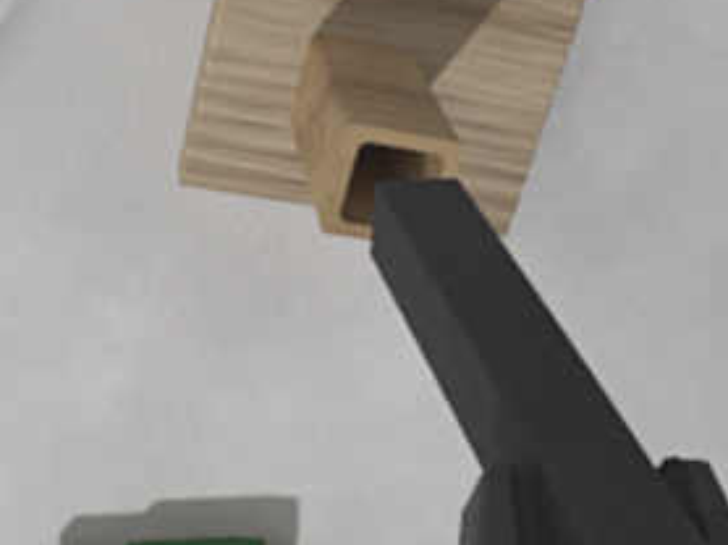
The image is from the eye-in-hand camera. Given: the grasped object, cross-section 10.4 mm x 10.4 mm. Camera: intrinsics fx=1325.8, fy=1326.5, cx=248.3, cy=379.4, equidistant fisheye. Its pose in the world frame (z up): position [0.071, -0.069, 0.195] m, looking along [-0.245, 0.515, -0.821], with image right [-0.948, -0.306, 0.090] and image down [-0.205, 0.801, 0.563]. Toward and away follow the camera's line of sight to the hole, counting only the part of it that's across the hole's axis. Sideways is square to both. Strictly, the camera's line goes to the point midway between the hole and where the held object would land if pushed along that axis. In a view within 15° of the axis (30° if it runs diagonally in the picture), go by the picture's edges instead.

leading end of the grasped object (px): (414, 217)
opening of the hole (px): (392, 188)
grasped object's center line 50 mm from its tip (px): (573, 482)
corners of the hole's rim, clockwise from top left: (359, 139), (447, 155), (422, 235), (336, 221)
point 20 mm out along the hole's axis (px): (423, 264)
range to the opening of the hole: 17.2 cm
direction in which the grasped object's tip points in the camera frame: [-0.19, -0.57, 0.80]
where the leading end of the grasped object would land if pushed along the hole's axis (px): (392, 166)
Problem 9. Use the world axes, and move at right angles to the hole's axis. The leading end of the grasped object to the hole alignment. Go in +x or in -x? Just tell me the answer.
-x
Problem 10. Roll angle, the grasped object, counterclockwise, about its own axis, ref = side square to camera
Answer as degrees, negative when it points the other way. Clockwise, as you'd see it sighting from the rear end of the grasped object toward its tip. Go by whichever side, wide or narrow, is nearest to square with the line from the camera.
-33.5
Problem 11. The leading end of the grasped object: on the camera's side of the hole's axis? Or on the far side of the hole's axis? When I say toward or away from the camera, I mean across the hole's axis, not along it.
camera's side
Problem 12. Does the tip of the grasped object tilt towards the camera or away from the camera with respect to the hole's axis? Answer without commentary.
towards
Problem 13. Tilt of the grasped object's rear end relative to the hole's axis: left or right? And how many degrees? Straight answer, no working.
right, 4.7 deg
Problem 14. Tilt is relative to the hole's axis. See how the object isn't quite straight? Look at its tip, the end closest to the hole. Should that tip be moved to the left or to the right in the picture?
Right
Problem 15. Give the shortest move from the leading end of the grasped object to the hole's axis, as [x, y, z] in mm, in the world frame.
[-1.1, 3.0, 0.0]
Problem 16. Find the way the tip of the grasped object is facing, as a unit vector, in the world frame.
[0.10, 0.01, -1.00]
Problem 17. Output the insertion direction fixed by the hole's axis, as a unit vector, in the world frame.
[0.00, 0.00, -1.00]
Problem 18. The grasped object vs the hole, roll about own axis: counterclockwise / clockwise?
counterclockwise
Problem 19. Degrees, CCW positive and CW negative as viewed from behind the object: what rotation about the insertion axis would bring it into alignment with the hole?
-10.2°
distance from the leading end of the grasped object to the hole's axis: 3 mm
